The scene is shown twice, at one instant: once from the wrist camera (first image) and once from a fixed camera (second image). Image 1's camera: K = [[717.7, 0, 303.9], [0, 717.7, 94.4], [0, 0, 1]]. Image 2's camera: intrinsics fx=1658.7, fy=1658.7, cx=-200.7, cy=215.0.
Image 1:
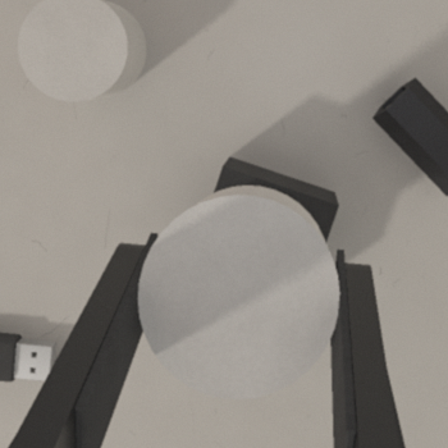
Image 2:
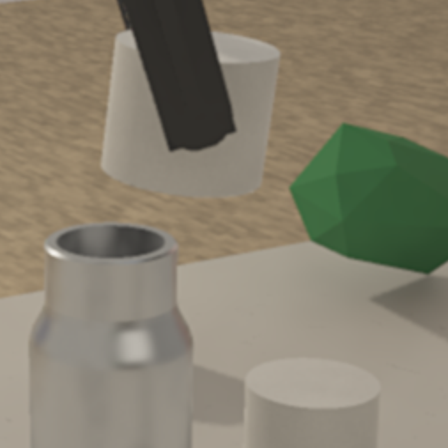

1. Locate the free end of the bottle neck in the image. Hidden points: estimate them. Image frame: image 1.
[247, 313]
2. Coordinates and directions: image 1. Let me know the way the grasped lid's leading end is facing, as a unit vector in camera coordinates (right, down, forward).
[-0.03, 0.07, 1.00]
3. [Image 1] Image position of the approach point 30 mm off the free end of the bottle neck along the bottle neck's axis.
[236, 371]
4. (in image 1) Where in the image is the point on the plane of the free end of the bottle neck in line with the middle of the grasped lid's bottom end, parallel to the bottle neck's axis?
[251, 249]
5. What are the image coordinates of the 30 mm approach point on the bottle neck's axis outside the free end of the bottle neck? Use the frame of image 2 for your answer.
[110, 102]
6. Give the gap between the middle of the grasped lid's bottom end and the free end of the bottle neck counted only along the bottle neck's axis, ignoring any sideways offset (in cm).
1.4
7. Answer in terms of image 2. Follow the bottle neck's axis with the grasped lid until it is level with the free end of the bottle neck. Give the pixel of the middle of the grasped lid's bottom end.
[179, 239]
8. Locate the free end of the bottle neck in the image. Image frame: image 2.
[110, 241]
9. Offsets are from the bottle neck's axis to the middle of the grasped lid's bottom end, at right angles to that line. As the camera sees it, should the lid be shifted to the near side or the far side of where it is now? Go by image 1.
the far side
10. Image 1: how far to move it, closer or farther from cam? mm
farther, 14 mm
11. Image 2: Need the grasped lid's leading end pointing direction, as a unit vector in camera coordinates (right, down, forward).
[-0.06, 0.95, 0.31]
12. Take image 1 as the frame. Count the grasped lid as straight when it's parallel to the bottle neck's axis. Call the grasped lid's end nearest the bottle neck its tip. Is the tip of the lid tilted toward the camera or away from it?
away
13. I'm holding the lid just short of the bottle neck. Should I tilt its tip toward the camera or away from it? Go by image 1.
Toward the camera.
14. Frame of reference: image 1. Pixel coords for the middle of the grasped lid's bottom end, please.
[247, 267]
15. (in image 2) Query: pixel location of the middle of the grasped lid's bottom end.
[180, 174]
